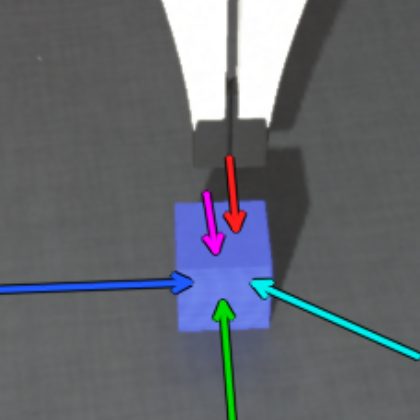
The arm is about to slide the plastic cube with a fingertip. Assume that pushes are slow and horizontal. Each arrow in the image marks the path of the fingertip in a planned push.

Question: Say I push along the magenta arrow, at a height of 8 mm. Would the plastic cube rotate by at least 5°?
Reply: No.
